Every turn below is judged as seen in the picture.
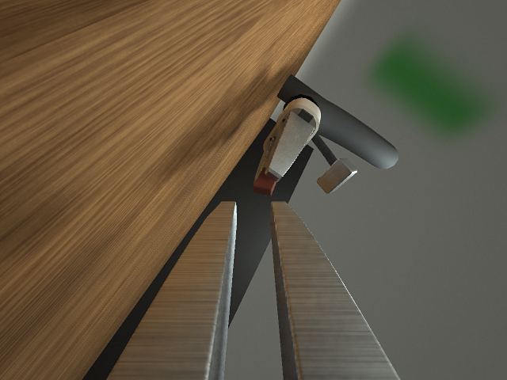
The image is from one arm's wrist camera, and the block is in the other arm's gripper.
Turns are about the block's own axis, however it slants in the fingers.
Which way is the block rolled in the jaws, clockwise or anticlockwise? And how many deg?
28° anticlockwise
